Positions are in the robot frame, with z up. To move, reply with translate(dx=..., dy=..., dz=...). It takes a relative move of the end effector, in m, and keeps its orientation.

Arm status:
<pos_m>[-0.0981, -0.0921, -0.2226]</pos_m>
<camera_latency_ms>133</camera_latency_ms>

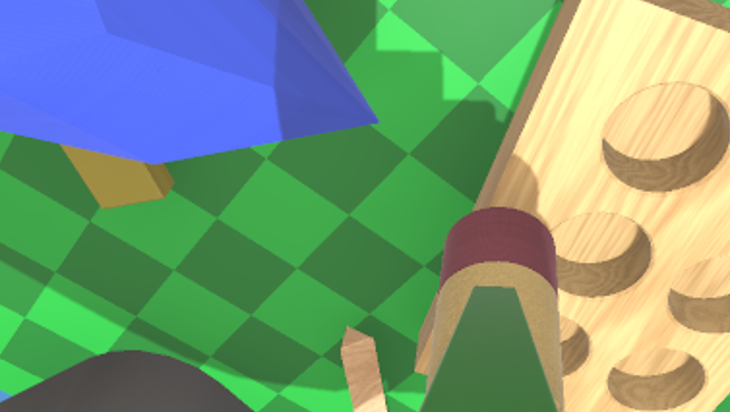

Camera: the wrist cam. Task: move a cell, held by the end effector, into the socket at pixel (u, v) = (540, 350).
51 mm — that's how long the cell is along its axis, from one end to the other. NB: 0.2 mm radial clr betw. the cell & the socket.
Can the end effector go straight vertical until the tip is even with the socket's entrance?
translate(dx=0.0000, dy=0.0000, dz=-0.0036)

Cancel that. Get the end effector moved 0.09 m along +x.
translate(dx=0.0900, dy=0.0000, dz=0.0000)
